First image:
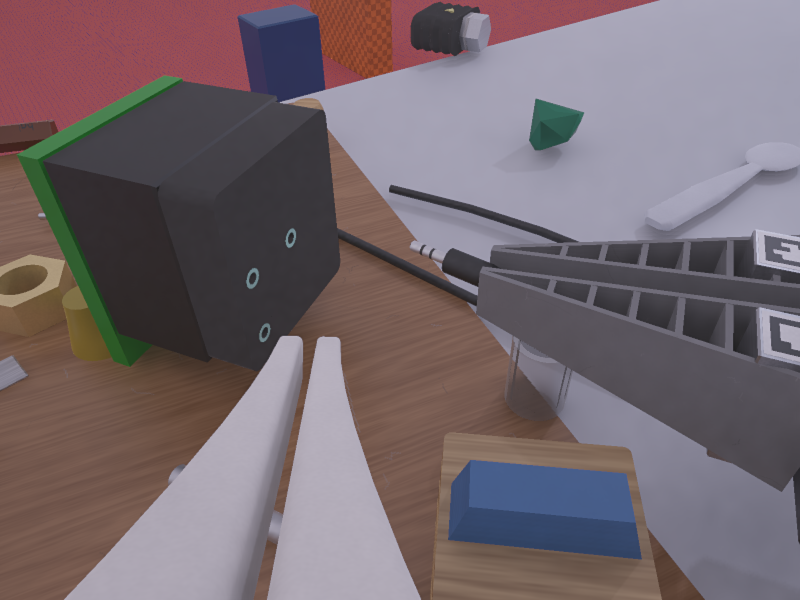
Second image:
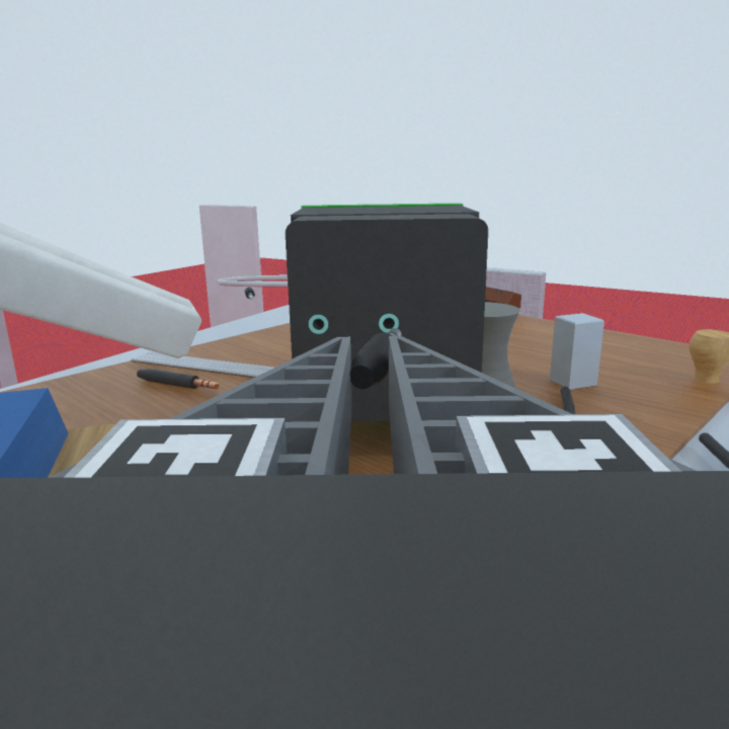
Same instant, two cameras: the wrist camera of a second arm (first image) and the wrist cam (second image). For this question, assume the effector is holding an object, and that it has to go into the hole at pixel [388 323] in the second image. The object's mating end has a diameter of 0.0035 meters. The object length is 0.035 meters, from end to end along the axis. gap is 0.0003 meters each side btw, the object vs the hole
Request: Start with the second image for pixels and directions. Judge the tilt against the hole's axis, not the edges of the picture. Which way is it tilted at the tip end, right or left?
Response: right
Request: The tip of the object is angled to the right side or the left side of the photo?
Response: It is angled to the right side.
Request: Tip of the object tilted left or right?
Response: Right
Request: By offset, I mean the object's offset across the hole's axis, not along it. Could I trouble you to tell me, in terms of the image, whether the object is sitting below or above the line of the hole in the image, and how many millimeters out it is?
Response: Above, 8.7 mm
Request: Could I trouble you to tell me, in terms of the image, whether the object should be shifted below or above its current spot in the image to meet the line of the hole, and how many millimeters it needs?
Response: Below, 8.7 mm
